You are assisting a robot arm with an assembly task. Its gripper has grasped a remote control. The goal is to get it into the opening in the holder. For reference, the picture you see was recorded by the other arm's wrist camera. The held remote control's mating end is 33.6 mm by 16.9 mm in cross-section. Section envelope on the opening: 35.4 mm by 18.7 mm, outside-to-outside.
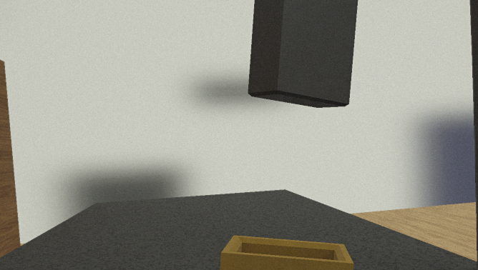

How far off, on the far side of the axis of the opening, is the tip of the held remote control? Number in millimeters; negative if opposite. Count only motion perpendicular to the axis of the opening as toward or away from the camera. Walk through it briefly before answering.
Leading end at (299, 101), opening at (288, 248)
Gap along the axis ≈ 52.6 mm
Pushed straight in, it lands at (288, 245)
Its miss has a component of 2.6 px to the far side
Scale that way ≈ 0.67 px/mm
Offset = 2.6 / 0.67 = 3.9 mm
Answer: 3.9

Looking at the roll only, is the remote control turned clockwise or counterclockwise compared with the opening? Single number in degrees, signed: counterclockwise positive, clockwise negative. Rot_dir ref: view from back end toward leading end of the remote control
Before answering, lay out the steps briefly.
Across its leading end, its midline runs from (264, 95) to (330, 107)
Matched to the opening, that would run from (256, 98) to (343, 105)
So it's rolled about 40° counterclockwise
Answer: 40

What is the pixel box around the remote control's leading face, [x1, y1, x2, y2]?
[251, 94, 345, 107]

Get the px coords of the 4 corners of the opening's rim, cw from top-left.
(242, 238), (334, 245), (340, 259), (234, 250)

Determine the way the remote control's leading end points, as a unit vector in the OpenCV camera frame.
[-0.08, 1.00, 0.06]
